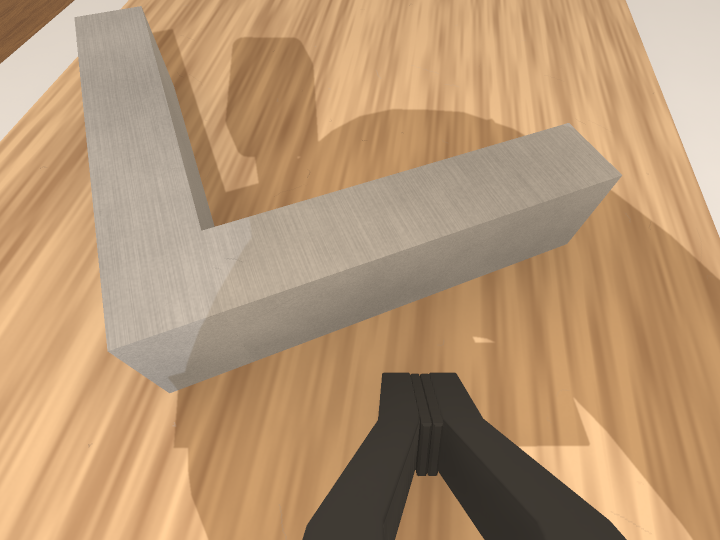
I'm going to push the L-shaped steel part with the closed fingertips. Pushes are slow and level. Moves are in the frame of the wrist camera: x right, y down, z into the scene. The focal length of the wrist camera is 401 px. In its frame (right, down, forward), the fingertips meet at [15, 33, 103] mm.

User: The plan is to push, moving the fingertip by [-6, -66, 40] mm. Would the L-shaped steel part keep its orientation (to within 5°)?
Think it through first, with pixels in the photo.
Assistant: The push goes from [417, 397] to [383, 177].
In the photo, it goes mostly up.
The center of mass is at [264, 198]. Projected to the push's height, it's at [269, 217].
The push's line passes right of the center of mass.
Pushing up, right of the center of mass, turns it counterclockwise.
Answer: No

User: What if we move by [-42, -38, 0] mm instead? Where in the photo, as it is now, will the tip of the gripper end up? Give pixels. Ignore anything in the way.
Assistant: [253, 247]
